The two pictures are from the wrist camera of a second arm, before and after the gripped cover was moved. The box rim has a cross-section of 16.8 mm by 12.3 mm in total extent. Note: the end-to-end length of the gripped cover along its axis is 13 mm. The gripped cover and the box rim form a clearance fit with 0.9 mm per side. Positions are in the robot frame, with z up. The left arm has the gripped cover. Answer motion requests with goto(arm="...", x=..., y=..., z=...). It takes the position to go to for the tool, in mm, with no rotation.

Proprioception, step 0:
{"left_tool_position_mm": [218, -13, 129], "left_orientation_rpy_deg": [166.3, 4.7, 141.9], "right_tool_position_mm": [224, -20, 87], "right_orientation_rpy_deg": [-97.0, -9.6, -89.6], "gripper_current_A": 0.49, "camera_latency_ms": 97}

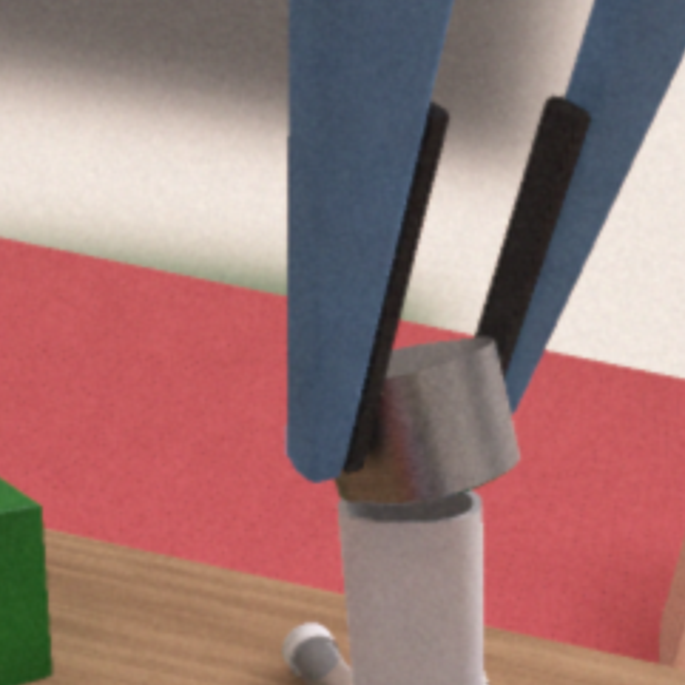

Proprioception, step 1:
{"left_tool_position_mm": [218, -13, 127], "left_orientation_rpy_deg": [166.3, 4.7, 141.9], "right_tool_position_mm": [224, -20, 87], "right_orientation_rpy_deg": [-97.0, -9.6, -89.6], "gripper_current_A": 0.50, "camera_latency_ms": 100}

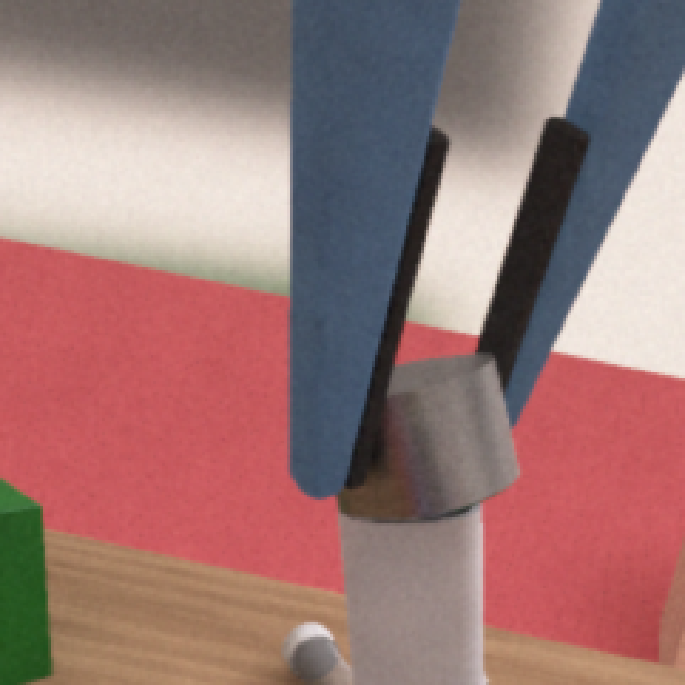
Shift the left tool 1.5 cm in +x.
goto(arm="left", x=233, y=-13, z=127)
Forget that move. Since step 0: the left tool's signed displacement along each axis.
[0, 0, -2]
